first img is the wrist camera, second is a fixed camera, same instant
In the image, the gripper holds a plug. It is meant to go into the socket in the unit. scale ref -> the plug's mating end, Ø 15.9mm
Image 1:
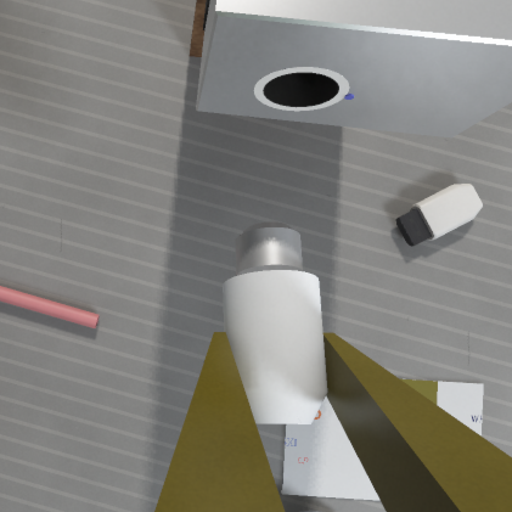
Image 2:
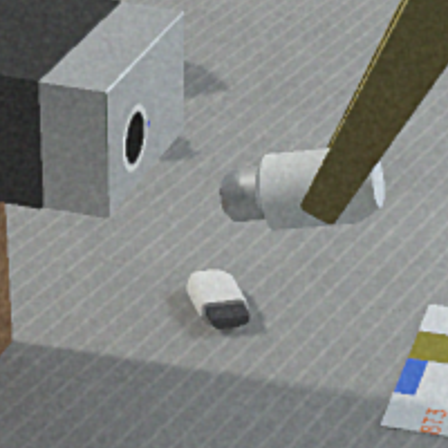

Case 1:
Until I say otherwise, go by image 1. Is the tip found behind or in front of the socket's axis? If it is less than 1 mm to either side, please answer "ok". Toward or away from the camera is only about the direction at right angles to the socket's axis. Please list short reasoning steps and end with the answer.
Image 1: tip at [266, 230], socket at [300, 90]
Image 2: tip at [225, 196], socket at [134, 137]
Let g be the gap along the axis, d the offset away from image 1's camera, and s the offset to the right in image 1
s ≈ -4.1 mm
In image 1 it looks 32.1 mm out along the axis: 0.9 g + 0.44 d + 0.01 s = 32.1
In image 2 it looks 12.9 mm across the axis (down is positive): 0.77 d - 0.64 s = 12.9
Solving: g = 29.2 mm, d = 13.3 mm
=> behind

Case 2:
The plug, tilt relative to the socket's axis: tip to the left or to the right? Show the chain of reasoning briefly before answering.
Tip at [266, 230]
30 mm back along its center line: [273, 349]
If it were straight, that would be at [253, 349]
The difference has a component of 19.3 px to the right
At about 4.24 px/mm, that's 19.3 / 4.24 = 4.6 mm
Its back end leans asin(4.6 / 30) = 9° that way, so its tip points to the left
=> left

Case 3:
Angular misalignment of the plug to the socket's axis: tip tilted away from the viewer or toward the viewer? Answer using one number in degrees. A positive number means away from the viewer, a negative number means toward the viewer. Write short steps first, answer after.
If it were straight, the plug would be seen about 79° from end-on
It's seen about 68° from end-on
Its back end leans 79 - 68 = 11° toward the viewer, so its tip points away from the viewer
=> +11
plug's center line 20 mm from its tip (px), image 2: [289, 190]
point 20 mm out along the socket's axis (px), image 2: [197, 148]
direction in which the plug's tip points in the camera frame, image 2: [-0.96, 0.06, 0.26]
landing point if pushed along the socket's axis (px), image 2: [134, 181]
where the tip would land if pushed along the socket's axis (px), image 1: [279, 116]
